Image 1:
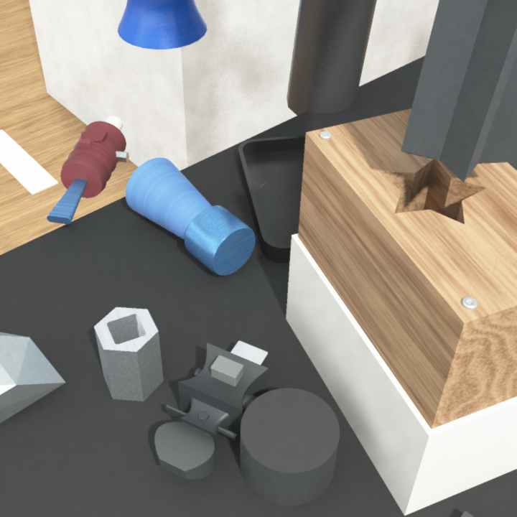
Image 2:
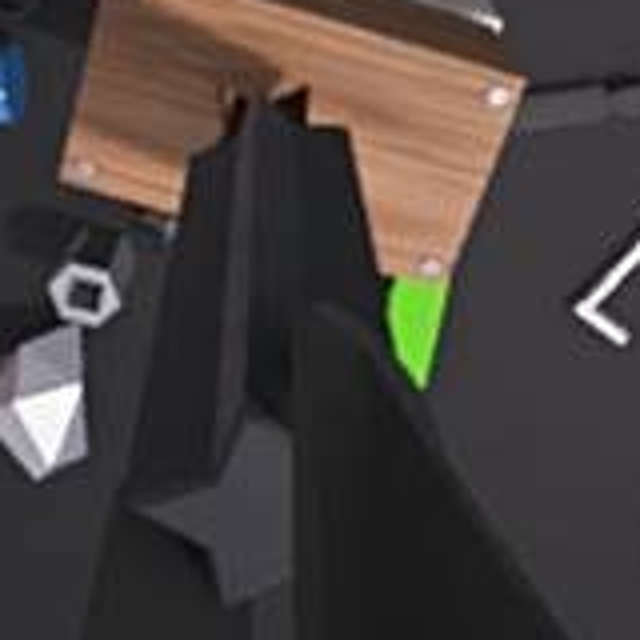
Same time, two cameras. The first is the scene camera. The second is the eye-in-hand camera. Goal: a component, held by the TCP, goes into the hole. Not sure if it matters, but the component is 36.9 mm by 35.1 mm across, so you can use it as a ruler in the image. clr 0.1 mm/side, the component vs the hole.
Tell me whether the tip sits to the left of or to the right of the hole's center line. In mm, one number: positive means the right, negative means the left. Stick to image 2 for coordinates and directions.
+2.7
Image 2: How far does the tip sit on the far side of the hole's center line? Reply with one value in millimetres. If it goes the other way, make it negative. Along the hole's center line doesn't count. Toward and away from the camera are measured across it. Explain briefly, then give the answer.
Image 2: tip at [273, 162], hole at [265, 144]
Image 1: tip at [454, 148], hole at [431, 190]
Let g be the gap along the axis, d the offset away from image 2's camera, and s the offset to the right in image 2
s ≈ 2.7 mm
In image 2 it looks 3.8 mm out along the axis: 0.37 g + 0.93 d - 0.01 s = 3.8
In image 1 it looks 14.9 mm out along the axis: 0.8 g - 0.44 d - 0.4 s = 14.9
Solving: g = 18.2 mm, d = -3.1 mm
Final answer: -3.1
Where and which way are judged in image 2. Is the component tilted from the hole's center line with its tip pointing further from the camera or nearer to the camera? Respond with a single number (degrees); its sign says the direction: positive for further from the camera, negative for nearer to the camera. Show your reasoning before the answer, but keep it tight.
If it were straight, the component would be seen about 23° from end-on
It's seen about 22° from end-on
Its rear end leans 23 - 22 = 1° nearer to the camera, so its tip points further from the camera
Final answer: +1
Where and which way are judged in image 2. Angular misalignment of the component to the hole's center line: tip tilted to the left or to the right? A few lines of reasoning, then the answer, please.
Tip at [273, 162]
50 mm back along its center line: [274, 263]
If it were straight, that would be at [258, 266]
The difference has a component of 16.0 px to the right
At about 5.44 px/mm, that's 16.0 / 5.44 = 2.9 mm
Its rear end leans asin(2.9 / 50) = 3° that way, so its tip points to the left
Final answer: Left
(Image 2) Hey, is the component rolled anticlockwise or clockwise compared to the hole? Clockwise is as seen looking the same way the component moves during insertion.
Clockwise
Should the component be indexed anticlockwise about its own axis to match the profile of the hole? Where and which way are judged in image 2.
Yes
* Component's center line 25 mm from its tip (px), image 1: [475, 82]
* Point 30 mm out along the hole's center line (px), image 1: [448, 115]
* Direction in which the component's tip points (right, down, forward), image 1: [-0.07, 0.71, 0.70]
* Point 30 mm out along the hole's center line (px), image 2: [256, 194]
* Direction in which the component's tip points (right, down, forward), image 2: [0.00, -0.36, 0.93]
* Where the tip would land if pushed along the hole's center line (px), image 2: [278, 134]
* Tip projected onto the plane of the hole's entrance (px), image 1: [443, 191]
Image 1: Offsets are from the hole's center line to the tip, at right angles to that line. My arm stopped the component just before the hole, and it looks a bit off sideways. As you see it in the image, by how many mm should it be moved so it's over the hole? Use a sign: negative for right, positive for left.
+4.1 mm
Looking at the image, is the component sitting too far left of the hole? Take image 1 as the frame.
No
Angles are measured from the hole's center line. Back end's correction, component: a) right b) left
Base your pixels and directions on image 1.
b
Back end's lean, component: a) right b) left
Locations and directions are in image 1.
a
